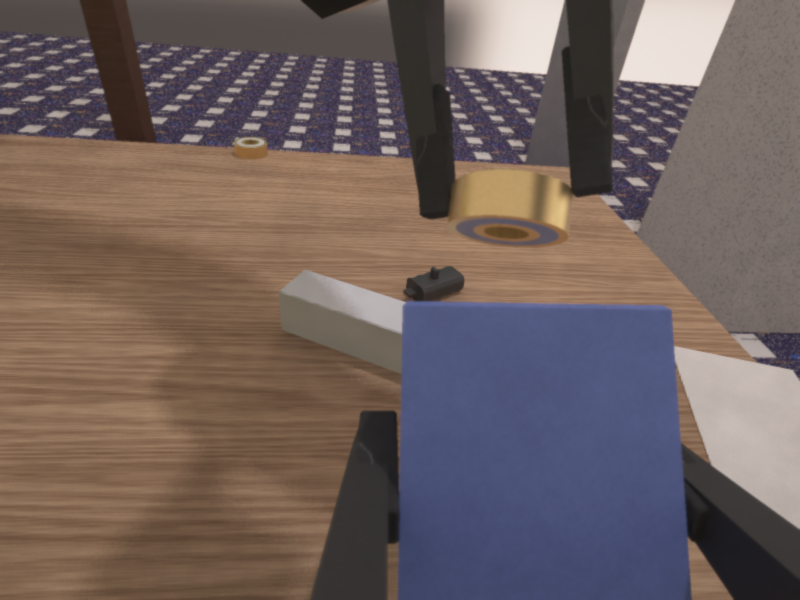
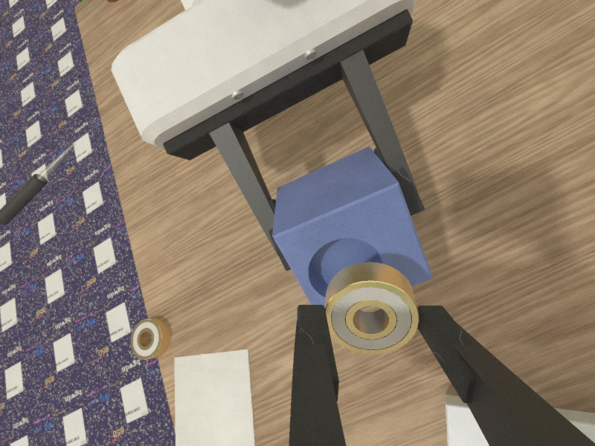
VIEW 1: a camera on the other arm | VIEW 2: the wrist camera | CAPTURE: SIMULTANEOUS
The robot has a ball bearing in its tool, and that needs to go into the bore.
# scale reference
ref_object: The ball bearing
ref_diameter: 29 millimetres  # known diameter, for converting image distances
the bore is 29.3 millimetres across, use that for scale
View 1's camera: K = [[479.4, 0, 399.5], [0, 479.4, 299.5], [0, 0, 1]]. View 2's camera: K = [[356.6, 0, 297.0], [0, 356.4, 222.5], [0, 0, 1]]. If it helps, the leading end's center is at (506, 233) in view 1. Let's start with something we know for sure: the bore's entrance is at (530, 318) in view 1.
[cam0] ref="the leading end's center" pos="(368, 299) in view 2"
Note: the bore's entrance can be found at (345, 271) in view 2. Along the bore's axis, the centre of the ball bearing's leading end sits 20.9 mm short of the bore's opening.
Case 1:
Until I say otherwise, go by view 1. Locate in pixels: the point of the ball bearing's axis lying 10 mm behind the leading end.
(511, 193)
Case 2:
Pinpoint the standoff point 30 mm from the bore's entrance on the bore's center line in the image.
(527, 198)
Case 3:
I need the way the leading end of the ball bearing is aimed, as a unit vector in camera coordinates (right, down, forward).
[-0.14, 0.99, -0.09]
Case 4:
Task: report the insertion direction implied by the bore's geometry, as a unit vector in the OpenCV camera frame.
[-0.02, 0.99, -0.15]
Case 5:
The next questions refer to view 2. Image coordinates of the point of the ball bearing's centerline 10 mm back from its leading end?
(370, 319)
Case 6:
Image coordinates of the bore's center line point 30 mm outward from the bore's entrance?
(358, 324)
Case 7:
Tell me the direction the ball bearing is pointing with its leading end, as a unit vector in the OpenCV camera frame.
[0.13, -0.43, 0.89]
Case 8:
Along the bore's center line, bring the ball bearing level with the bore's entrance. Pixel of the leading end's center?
(358, 265)
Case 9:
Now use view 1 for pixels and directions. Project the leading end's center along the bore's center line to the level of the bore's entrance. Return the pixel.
(507, 318)
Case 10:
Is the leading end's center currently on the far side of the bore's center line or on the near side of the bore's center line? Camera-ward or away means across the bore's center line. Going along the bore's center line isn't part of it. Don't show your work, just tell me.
Near side
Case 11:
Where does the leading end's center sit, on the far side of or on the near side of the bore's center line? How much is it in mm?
Near side, 2 mm
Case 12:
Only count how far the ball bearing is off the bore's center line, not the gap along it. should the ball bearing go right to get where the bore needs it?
yes
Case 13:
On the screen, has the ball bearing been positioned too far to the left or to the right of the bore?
It has been positioned too far to the left.
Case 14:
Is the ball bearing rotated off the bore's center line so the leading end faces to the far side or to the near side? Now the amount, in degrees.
Far side, 2 deg
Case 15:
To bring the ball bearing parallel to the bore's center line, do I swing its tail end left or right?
Left
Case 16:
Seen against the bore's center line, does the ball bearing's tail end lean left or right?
Right
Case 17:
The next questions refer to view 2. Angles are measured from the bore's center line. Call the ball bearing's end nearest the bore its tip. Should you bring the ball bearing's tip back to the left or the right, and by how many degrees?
The left, 8°
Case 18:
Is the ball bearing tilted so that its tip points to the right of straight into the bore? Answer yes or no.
yes
